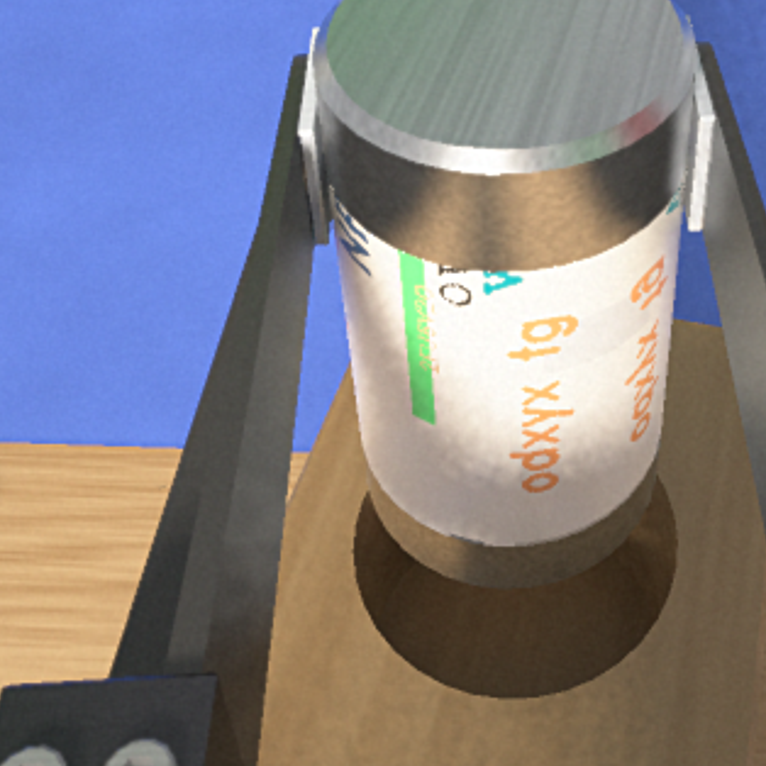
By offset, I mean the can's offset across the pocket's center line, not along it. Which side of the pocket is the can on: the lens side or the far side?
the far side

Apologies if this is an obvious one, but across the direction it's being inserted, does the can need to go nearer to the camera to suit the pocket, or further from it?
nearer

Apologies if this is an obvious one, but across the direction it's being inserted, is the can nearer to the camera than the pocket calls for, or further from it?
further
